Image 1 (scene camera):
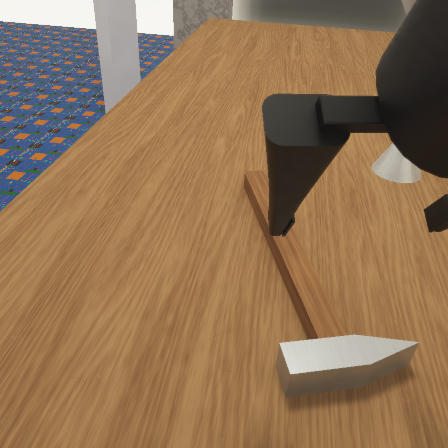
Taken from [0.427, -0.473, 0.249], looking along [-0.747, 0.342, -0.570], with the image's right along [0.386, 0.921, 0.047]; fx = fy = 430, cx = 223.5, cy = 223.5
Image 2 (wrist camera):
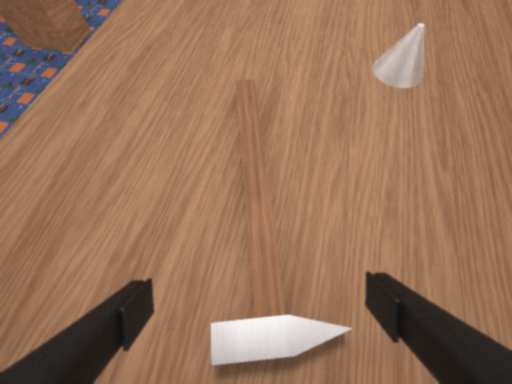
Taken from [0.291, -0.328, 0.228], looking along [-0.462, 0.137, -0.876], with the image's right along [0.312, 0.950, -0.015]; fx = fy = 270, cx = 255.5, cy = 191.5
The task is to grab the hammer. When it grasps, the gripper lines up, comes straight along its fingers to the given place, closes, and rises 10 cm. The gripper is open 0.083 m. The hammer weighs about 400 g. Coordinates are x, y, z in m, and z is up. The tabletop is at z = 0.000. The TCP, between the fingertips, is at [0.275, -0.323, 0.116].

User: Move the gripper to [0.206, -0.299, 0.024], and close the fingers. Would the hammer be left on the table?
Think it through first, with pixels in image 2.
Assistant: Open fingertips: [210, 216] and [310, 213]
Their height above the table: 0.024 m
Way in: clear.
Between the pads: nothing. They close 0.002 m short of it.
Answer: Yes

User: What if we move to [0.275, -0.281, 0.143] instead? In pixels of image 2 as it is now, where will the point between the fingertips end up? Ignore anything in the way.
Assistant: [380, 236]

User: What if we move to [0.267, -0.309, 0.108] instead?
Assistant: [283, 264]

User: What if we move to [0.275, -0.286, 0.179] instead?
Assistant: [428, 184]

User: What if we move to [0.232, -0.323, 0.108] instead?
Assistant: [231, 206]
